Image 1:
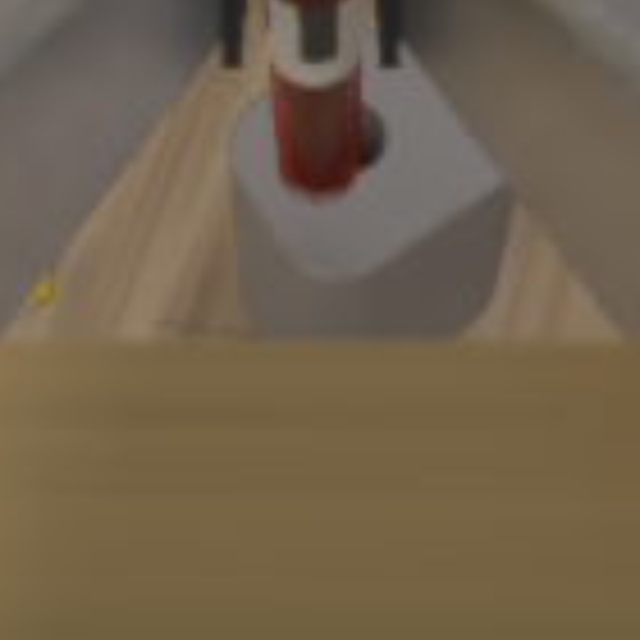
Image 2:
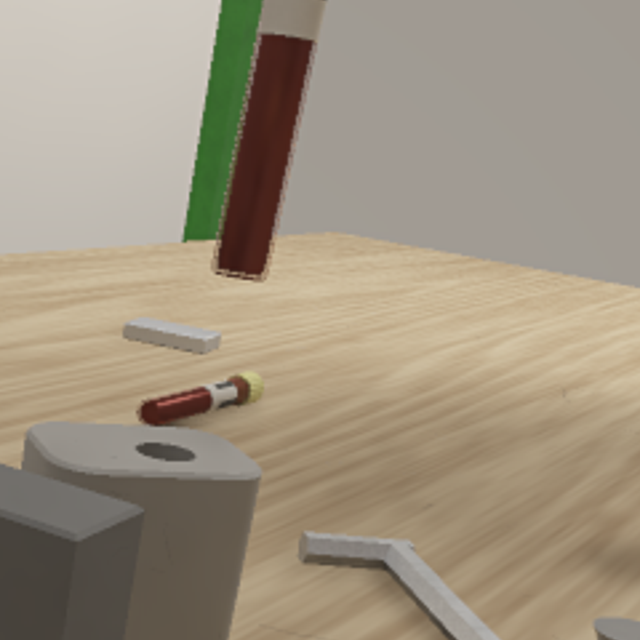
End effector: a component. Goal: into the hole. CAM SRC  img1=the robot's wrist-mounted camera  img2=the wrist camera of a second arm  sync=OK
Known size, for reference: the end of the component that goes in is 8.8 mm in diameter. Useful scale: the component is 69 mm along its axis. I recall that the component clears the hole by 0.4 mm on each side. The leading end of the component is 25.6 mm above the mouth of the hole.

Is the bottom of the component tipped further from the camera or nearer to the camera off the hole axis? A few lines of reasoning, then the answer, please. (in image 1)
If it were straight, the component would be seen about 23° from end-on
It's seen about 19° from end-on
Its back end leans 23 - 19 = 4° nearer to the camera, so its bottom points further from the camera
Answer: Further
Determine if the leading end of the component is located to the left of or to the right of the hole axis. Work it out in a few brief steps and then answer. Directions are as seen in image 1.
Bottom at x=318, y=164, hole at x=348, y=135
Gap along the axis ≈ 25.6 mm
Pushed straight in, it lands at x=317, y=251
Its miss has a component of 27.6 px to the left
Scale that way ≈ 8.3 px/mm
Offset = 27.6 / 8.3 = 3.3 mm
Answer: Left
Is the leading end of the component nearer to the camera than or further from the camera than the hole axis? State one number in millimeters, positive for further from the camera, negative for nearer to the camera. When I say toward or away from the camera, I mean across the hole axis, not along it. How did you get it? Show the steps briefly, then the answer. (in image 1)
Image 1: bottom at x=318, y=164, hole at x=348, y=135
Image 2: bottom at x=238, y=276, hole at x=165, y=452
Let g be the gap along the axis, d the offset away from image 1's camera, and s the offset to the right in image 1
s ≈ -3.3 mm
In image 1 it looks -3.1 mm out along the axis: 0.4 g + 0.92 d + 0.02 s = -3.1
In image 2 it looks 28.2 mm out along the axis: 0.96 g - 0.26 d + 0.06 s = 28.2
Solving: g = 25.7 mm, d = -14.5 mm
Answer: -14.5
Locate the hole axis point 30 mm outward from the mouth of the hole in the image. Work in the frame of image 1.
x=352, y=23
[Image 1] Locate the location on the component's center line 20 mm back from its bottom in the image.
x=316, y=96
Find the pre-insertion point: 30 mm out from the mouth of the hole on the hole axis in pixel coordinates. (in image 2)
x=199, y=252
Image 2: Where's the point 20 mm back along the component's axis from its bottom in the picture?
x=266, y=140
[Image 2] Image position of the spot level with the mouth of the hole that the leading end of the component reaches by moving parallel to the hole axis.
x=209, y=436
